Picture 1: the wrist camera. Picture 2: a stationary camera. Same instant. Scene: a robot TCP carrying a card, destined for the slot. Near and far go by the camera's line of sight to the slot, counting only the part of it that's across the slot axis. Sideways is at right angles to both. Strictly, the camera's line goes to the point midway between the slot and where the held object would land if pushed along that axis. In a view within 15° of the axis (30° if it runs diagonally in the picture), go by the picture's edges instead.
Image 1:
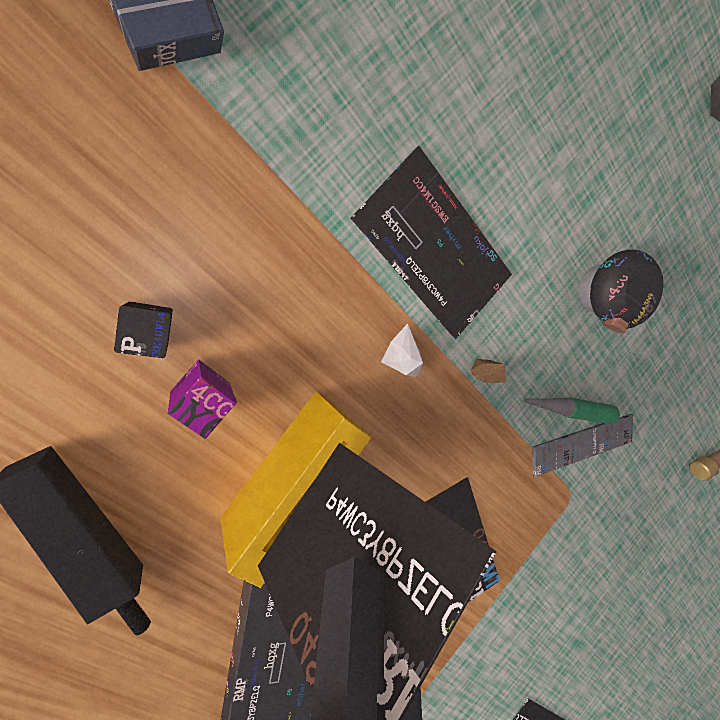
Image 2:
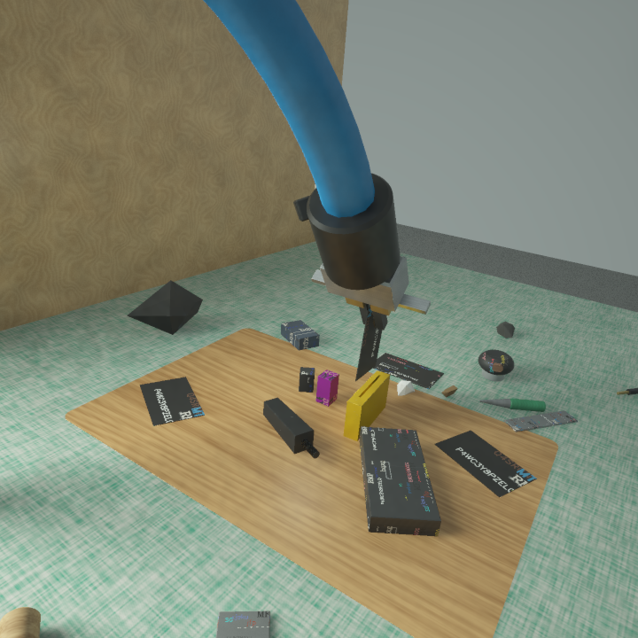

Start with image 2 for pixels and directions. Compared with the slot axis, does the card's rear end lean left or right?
Right

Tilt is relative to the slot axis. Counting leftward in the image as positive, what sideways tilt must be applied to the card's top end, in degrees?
3°

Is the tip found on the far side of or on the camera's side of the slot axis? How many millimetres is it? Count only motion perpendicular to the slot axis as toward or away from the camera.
Far side, 3 mm

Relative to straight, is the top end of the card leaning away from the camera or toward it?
It leans 6 degrees away from the camera.

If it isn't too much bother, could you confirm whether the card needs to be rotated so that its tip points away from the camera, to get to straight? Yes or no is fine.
Yes

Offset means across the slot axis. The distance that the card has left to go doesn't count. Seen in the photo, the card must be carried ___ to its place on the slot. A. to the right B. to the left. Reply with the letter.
A

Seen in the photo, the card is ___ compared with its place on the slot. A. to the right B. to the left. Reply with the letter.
B

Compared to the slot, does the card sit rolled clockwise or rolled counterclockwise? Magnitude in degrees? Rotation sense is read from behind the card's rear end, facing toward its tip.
0°
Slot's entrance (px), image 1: [305, 496]
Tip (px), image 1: [300, 502]
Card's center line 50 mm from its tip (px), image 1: [356, 573]
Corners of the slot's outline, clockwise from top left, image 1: [343, 440], [347, 443], [266, 553], [261, 550]
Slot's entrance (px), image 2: [370, 385]
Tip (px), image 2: [365, 373]
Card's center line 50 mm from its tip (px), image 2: [373, 330]
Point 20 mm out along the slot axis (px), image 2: [372, 369]
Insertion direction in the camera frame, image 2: [-0.07, 0.91, 0.40]
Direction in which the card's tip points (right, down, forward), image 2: [-0.13, 0.94, 0.31]
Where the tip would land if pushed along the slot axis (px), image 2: [364, 383]
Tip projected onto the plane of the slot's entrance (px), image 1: [293, 487]
